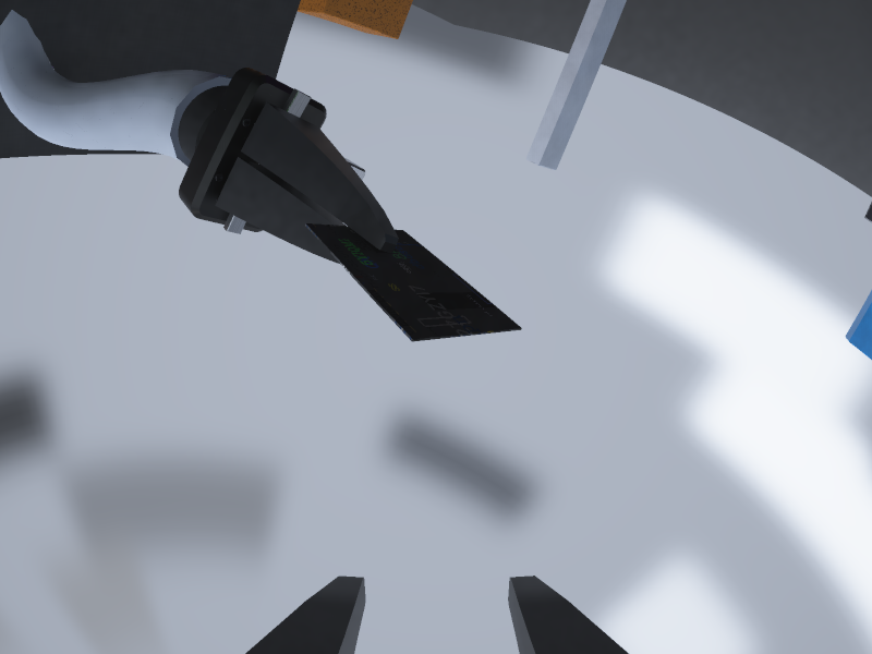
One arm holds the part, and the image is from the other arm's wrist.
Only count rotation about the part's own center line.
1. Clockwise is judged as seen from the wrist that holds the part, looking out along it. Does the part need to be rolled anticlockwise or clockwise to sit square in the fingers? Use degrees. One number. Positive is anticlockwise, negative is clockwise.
15
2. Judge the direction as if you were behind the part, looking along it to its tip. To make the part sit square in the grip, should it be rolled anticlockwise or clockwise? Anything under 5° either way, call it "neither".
anticlockwise
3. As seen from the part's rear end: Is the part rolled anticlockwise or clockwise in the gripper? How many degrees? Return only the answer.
clockwise, 15°
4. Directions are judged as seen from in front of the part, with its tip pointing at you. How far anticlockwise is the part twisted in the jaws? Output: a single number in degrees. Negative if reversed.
15
